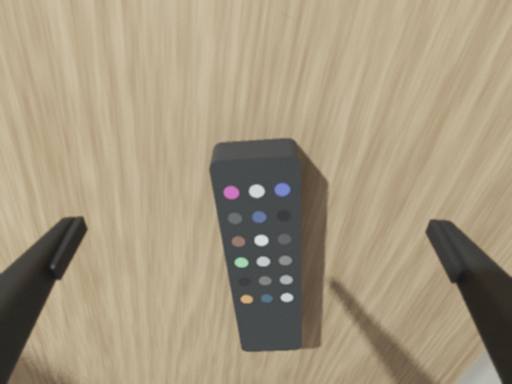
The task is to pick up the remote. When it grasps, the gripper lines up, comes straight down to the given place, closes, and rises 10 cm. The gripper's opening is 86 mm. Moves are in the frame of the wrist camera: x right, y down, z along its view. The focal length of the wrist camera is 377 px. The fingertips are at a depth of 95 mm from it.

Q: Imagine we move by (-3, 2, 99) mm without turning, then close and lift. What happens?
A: It's held firmly, and lifts cleanly.

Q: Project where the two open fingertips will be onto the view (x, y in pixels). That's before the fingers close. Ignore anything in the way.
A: (167, 210) and (333, 211)
